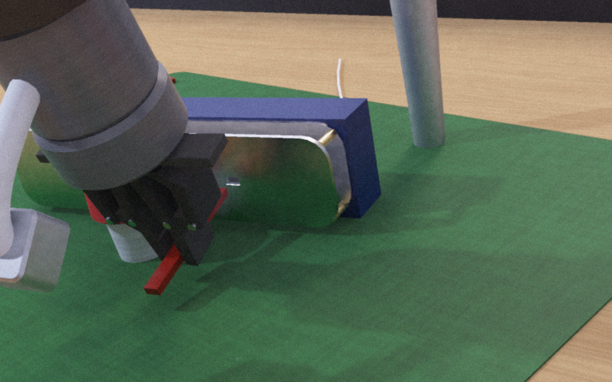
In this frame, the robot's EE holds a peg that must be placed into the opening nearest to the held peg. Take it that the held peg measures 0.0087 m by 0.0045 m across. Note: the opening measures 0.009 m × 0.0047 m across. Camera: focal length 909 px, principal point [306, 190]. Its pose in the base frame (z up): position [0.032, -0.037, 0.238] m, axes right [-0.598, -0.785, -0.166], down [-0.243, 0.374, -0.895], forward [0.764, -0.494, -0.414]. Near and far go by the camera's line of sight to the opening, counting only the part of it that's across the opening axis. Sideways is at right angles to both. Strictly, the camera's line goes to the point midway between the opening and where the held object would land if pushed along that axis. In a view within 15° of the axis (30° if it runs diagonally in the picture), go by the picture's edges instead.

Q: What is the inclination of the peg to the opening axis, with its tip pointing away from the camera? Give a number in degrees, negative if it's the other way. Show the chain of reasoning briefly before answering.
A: If it were straight, the peg would be seen about 42° from end-on
It's seen about 51° from end-on
Its tail end leans 51 - 42 = 9° away from the camera, so its tip points toward the camera
Answer: -9
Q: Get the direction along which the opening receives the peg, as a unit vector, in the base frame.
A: [0.44, -0.90, 0.00]
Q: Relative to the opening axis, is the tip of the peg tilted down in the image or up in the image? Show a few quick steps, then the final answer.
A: Tip at [221, 190]
50 mm back along its center line: [179, 251]
If it were straight, that would be at [172, 232]
The difference has a component of 18.8 px down in the image
At about 1.9 px/mm, that's 18.8 / 1.9 = 9.9 mm
Its tail end leans asin(9.9 / 50) = 11° that way, so its tip points up in the image
Answer: up
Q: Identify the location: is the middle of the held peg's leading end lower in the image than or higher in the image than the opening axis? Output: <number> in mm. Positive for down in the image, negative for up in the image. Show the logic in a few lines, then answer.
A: Tip at [221, 190], opening at [232, 180]
Gap along the axis ≈ 12.9 mm
Pushed straight in, it lands at [232, 180]
Its miss has a component of 0.1 px up in the image
Scale that way ≈ 1.73 px/mm
Offset = 0.1 / 1.73 = 0.1 mm
Answer: -0.1
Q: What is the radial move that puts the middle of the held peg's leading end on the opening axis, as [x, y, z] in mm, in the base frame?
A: [0.0, 0.0, 0.0]
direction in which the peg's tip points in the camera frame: [0.38, -0.65, 0.66]
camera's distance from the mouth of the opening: 52.7 cm
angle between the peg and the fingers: 85°
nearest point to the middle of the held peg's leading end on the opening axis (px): [221, 190]
